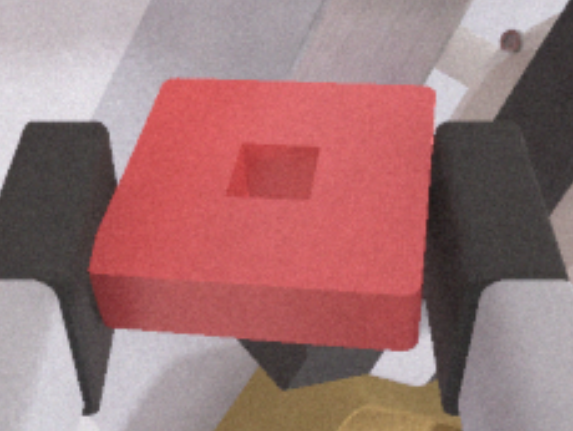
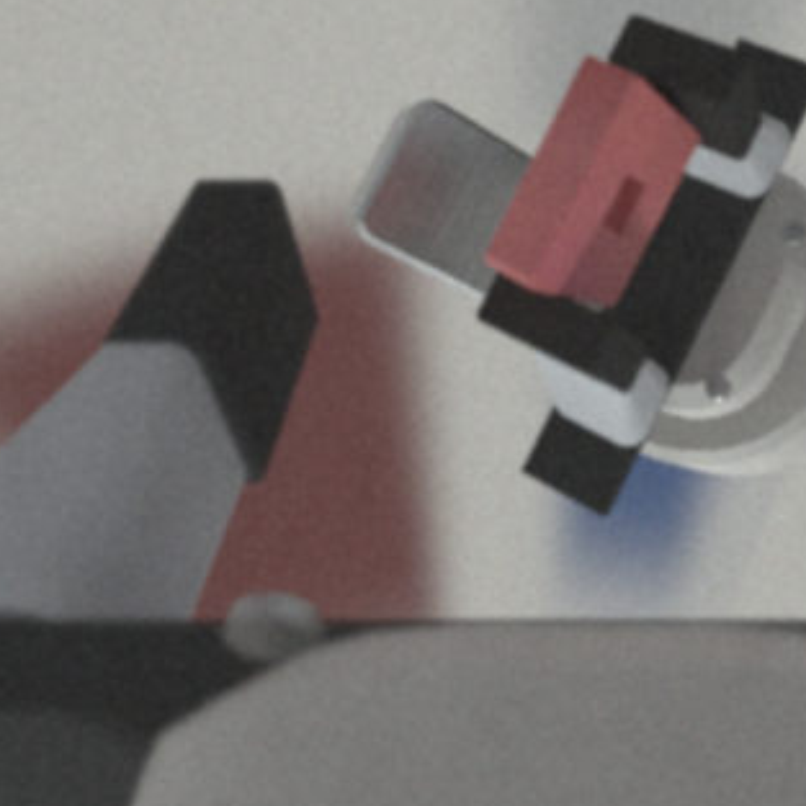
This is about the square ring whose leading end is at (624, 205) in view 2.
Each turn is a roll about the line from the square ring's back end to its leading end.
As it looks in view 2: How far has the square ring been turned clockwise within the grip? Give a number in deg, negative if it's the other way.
-9
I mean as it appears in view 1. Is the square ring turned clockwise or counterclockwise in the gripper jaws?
clockwise
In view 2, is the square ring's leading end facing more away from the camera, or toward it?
toward
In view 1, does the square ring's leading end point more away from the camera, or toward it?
away
